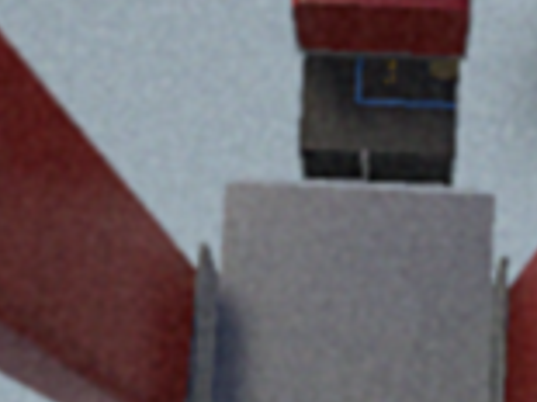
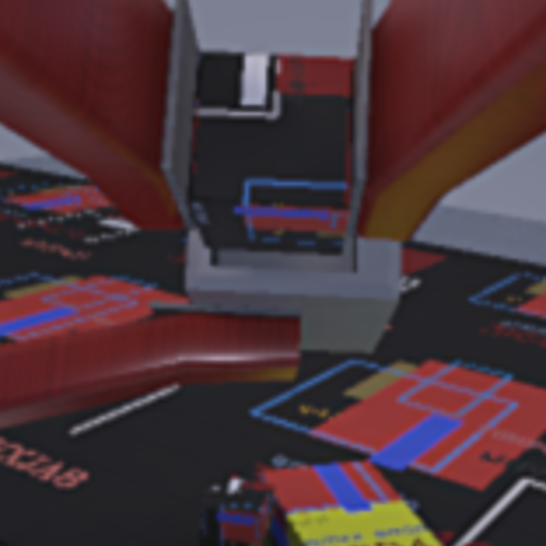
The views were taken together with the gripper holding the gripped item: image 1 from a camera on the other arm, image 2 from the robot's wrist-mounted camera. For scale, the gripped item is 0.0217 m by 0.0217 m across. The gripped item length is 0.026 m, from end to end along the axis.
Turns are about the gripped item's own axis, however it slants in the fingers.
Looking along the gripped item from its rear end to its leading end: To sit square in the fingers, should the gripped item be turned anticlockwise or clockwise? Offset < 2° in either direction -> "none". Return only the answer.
none
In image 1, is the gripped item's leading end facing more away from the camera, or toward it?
toward
